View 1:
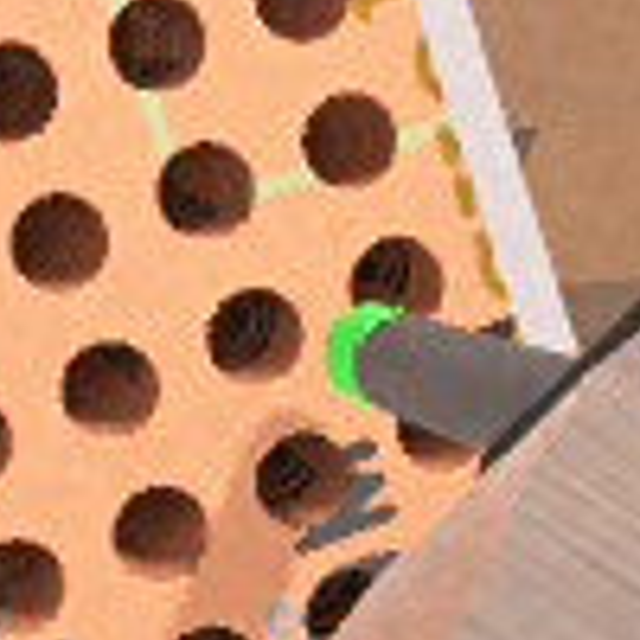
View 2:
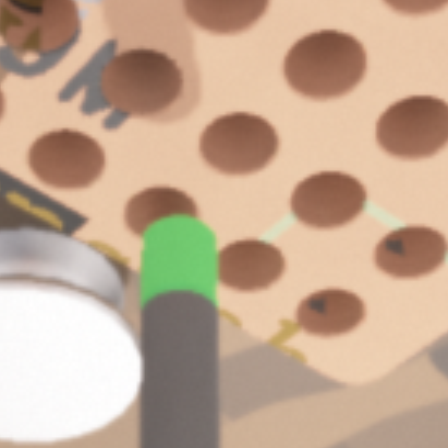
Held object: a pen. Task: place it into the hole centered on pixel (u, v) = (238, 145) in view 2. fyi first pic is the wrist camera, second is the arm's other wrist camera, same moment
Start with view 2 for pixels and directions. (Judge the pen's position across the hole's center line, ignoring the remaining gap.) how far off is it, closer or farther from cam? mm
farther, 4 mm
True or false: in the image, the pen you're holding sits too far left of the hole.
True
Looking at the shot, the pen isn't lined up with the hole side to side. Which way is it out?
Left
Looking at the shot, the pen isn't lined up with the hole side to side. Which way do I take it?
Right
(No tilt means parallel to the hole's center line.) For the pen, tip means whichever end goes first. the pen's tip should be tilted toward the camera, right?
no
